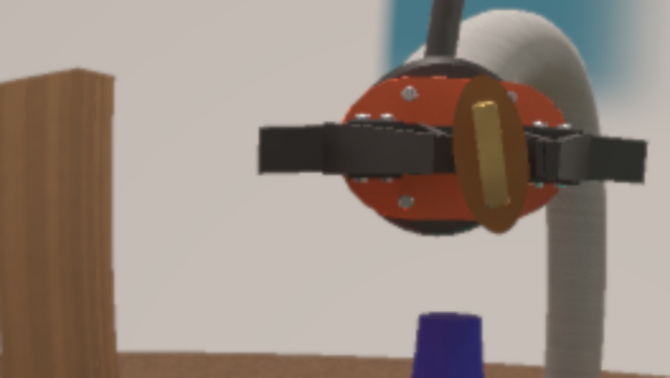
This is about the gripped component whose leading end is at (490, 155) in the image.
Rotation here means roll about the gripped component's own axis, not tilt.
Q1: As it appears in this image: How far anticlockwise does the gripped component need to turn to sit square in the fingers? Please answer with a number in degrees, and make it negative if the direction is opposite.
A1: -10

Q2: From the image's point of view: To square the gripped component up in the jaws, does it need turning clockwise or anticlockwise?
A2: Clockwise

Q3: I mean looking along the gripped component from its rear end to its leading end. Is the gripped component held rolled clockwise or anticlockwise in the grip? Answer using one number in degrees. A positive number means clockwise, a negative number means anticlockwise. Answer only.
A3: +10

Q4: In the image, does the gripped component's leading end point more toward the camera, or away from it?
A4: Toward

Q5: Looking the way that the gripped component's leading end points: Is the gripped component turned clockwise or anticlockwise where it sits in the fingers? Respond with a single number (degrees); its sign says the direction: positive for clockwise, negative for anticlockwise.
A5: +10
